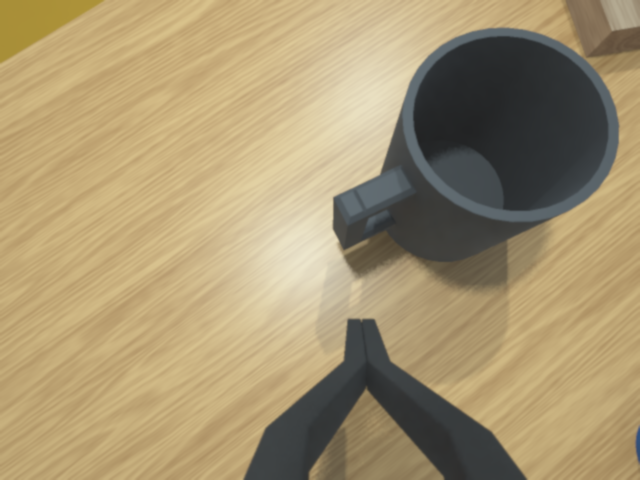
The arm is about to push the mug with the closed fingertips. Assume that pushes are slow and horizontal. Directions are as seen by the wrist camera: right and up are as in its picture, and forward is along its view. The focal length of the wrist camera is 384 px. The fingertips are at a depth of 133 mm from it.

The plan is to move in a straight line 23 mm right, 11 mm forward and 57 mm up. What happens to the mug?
It slides, and turns clockwise by about 15° (seen from above).

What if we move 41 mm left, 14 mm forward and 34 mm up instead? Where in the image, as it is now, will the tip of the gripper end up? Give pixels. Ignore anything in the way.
(249, 235)

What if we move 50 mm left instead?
(215, 332)

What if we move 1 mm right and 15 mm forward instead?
(359, 322)

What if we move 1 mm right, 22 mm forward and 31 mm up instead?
(358, 242)
